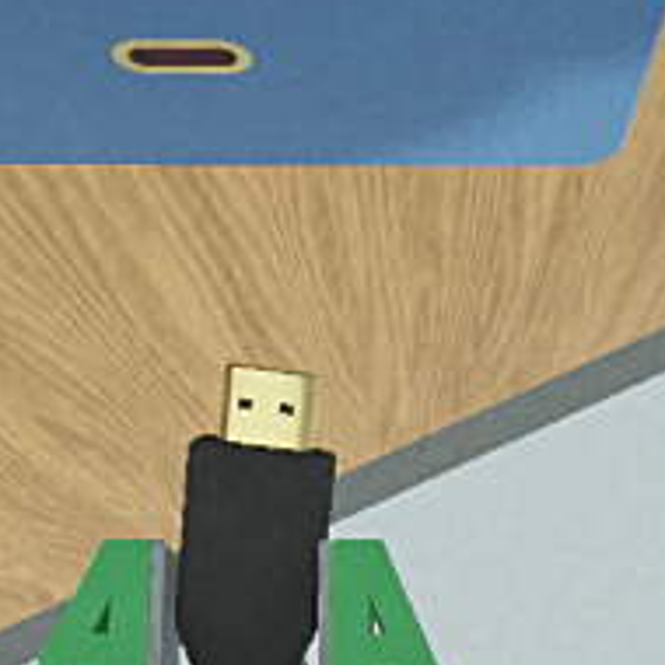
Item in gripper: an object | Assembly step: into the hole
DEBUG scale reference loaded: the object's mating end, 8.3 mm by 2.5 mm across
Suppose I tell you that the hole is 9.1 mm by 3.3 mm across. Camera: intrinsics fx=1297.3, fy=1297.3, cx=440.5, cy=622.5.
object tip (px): [271, 368]
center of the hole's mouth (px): [182, 56]
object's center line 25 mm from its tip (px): [246, 634]
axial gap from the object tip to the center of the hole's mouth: 23.0 mm
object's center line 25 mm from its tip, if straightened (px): [269, 647]
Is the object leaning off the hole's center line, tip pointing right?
yes
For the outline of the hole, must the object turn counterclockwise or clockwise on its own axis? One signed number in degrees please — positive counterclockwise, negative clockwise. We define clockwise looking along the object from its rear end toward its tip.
0
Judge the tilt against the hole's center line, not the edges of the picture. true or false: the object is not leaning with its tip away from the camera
true
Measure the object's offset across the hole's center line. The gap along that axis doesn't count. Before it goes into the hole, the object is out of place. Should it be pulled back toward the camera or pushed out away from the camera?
Pulled back
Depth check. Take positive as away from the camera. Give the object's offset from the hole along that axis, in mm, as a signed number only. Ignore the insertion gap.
+9.9
